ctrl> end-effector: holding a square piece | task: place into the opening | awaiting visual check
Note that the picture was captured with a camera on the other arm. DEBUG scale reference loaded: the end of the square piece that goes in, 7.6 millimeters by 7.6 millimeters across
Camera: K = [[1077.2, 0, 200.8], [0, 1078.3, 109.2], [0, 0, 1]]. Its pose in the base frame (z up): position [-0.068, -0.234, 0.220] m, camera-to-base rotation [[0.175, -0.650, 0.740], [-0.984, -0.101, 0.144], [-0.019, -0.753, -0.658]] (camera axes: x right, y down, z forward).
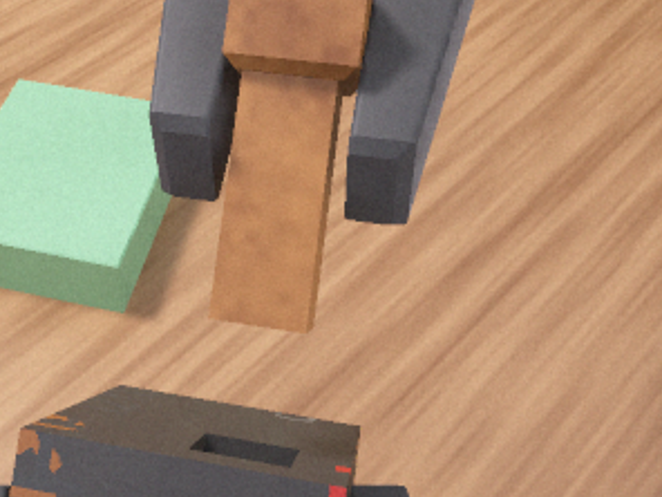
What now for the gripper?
It's lined up and straight, so guide it straight in.
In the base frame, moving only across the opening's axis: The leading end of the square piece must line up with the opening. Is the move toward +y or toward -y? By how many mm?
0.0 mm
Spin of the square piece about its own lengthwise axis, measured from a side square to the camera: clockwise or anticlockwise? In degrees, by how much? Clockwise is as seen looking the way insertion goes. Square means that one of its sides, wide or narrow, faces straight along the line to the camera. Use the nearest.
7° clockwise
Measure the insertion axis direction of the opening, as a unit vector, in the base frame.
[-0.75, 0.02, -0.66]
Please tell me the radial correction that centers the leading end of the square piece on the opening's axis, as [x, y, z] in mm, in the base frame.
[0.0, 0.0, 0.0]
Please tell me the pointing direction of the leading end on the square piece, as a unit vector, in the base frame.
[-0.75, 0.02, -0.66]
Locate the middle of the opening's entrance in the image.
[246, 449]
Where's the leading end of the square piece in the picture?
[262, 323]
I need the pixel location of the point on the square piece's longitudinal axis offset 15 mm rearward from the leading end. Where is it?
[287, 137]
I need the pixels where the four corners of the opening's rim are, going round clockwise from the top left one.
[187, 448], [205, 433], [300, 449], [290, 467]
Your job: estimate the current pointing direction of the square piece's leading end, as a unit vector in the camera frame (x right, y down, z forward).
[-0.14, 0.98, -0.11]
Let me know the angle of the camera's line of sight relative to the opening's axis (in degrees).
80
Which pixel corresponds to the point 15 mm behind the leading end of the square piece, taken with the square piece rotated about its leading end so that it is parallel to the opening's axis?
[287, 137]
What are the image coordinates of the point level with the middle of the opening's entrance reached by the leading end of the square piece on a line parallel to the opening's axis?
[246, 449]
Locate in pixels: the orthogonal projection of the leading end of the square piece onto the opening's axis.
[262, 323]
